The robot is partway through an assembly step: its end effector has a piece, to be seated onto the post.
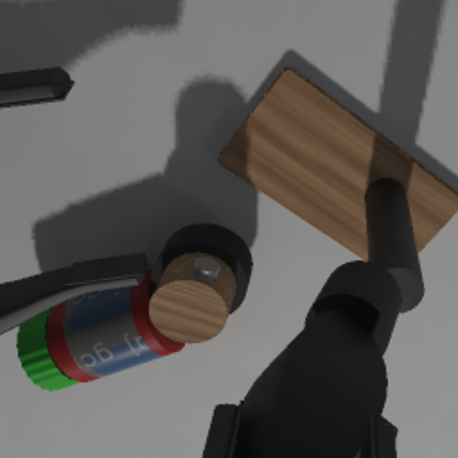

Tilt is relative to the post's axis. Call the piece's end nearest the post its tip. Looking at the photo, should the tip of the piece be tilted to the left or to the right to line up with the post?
To the left.

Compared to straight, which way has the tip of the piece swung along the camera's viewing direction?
Away from the camera

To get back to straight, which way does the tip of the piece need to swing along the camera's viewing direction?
Toward the camera

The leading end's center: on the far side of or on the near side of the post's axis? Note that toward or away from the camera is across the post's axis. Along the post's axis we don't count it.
near side

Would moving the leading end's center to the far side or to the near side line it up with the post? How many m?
far side, 0.0061 m
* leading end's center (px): (363, 295)
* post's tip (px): (397, 291)
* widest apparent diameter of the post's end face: 55 px
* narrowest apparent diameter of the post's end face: 46 px
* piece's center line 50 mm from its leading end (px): (311, 407)
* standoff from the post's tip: 0.0099 m
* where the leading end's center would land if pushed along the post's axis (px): (362, 277)
